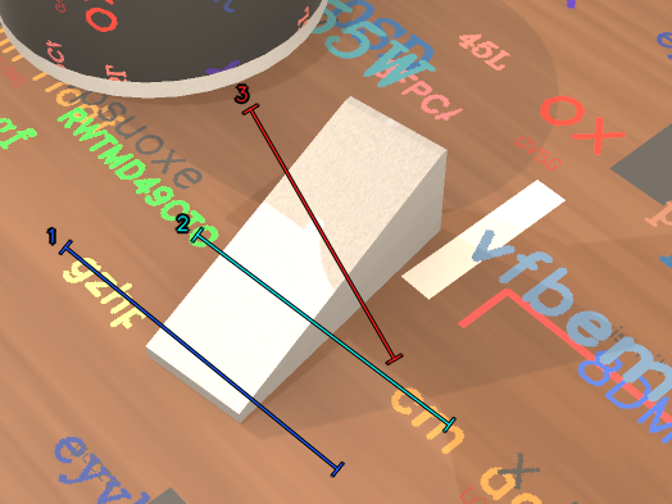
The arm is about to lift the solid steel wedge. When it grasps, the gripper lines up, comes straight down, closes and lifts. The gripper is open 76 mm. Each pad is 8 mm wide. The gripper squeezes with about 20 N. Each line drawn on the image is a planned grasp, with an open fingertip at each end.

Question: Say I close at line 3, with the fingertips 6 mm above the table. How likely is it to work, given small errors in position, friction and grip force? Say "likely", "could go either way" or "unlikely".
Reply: likely
